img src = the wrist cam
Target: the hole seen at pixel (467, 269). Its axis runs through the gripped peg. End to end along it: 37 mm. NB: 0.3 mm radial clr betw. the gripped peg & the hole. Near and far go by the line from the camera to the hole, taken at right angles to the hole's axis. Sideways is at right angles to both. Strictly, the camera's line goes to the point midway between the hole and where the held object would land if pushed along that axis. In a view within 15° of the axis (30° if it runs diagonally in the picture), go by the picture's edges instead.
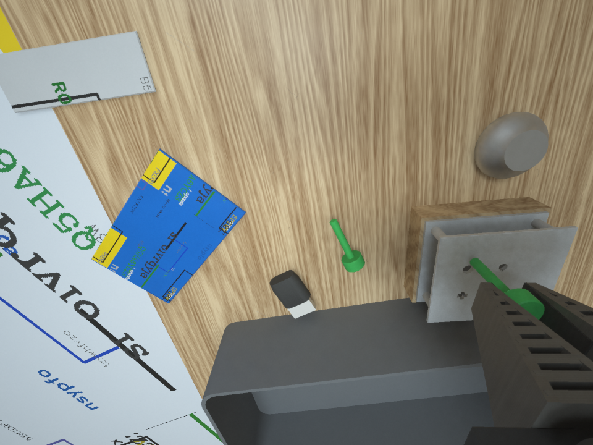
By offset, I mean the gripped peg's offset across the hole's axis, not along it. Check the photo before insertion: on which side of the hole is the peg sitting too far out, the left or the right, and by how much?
The right, 5.0 mm

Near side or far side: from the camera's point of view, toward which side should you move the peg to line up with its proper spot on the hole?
Far side
